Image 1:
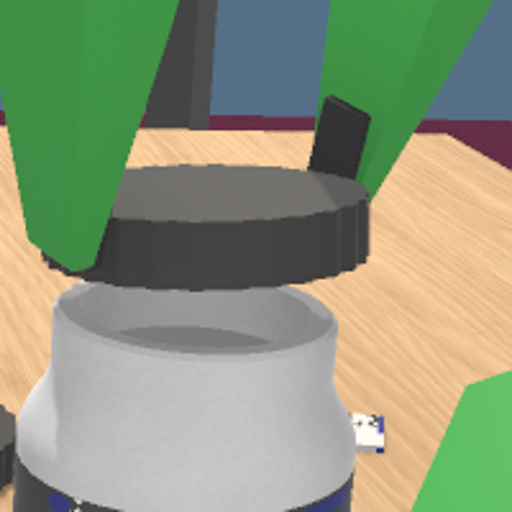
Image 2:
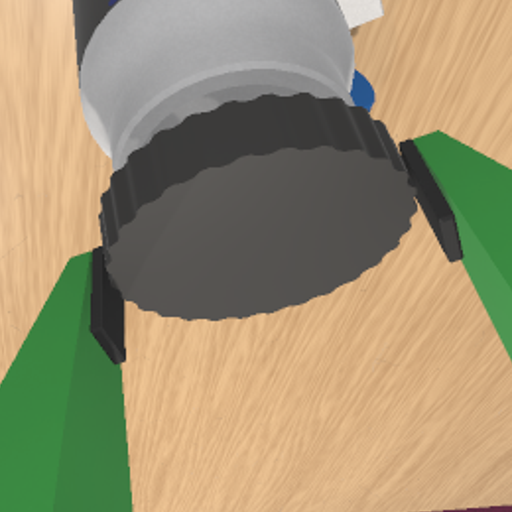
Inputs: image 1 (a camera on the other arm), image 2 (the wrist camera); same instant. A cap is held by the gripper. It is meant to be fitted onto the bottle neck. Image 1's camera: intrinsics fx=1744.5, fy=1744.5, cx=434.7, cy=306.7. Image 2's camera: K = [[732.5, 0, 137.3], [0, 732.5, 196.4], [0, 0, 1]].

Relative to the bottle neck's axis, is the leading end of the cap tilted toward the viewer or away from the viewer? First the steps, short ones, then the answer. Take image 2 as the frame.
If it were straight, the cap would be seen about 51° from end-on
It's seen about 57° from end-on
Its back end leans 57 - 51 = 6° away from the viewer, so its leading end points toward the viewer
=> toward
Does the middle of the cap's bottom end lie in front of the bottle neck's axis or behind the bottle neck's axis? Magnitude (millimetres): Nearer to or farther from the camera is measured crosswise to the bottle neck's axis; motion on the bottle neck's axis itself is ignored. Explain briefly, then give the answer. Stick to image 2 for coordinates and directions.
Image 2: leading end at [246, 198], bottle neck at [237, 164]
Image 1: leading end at [207, 253], bottle neck at [197, 308]
Let g be the gap along the axis, d the offset away from image 2's camera, and s the offset to the right in image 2
s ≈ 0.0 mm
In image 2 it looks 6.8 mm out along the axis: 0.74 g + 0.67 d = 6.8
In image 1 it looks 9.7 mm out along the axis: 0.95 g + 0.25 d - 0.19 s = 9.7
Solving: g = 10.6 mm, d = -1.6 mm
=> in front, 1.6 mm
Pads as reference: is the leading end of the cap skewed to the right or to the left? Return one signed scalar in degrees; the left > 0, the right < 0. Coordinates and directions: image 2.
0
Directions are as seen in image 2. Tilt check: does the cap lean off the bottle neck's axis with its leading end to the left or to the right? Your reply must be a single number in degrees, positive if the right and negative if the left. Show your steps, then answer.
Leading end at [246, 198]
10 mm back along its center line: [259, 241]
If it were straight, that would be at [257, 239]
The difference has a component of 1.1 px to the right
At about 5.51 px/mm, that's 1.1 / 5.51 = 0.2 mm
Its back end leans asin(0.2 / 10) = 1° that way, so its leading end points to the left
=> -1
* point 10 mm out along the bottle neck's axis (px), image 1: [201, 254]
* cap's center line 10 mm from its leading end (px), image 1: [206, 198]
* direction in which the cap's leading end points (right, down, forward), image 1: [-0.02, 0.97, 0.24]
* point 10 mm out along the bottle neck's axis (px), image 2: [247, 201]
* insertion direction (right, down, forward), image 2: [-0.10, -0.75, 0.66]
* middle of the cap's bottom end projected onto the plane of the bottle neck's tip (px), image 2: [236, 158]
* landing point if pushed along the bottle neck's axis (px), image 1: [203, 310]
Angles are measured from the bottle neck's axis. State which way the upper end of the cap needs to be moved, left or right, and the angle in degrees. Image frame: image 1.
Right, 5 degrees
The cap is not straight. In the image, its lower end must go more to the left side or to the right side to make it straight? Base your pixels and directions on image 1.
left
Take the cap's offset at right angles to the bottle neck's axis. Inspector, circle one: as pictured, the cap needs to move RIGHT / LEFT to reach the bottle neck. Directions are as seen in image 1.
Left
